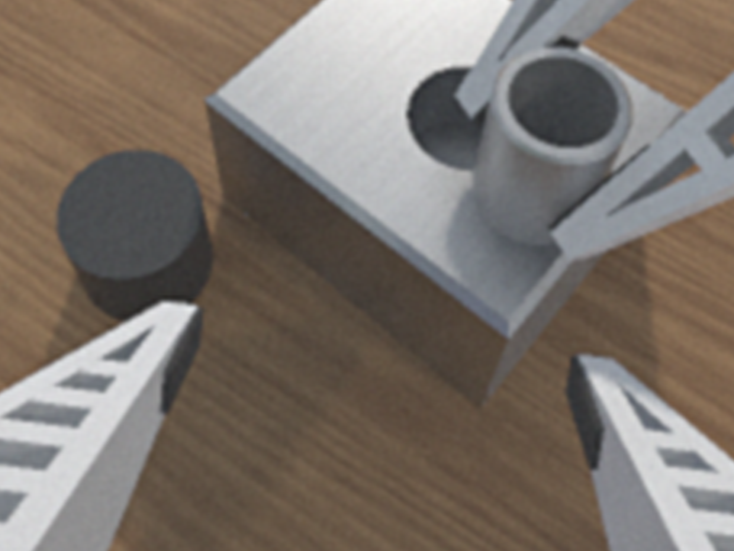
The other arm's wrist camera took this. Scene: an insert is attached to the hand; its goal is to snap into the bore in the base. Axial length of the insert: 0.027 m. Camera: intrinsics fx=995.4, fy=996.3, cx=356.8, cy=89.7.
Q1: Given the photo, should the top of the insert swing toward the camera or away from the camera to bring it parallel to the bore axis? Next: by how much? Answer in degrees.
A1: 0°
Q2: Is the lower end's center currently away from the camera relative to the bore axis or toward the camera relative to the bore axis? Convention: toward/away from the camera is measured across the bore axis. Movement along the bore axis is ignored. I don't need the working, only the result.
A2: Toward
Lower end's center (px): [532, 188]
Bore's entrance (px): [469, 116]
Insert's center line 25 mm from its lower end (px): [561, 106]
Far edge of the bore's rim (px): [483, 67]
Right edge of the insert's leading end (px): [593, 205]
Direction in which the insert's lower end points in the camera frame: [-0.02, 0.57, 0.82]
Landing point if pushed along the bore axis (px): [532, 189]
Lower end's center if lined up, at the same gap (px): [469, 116]
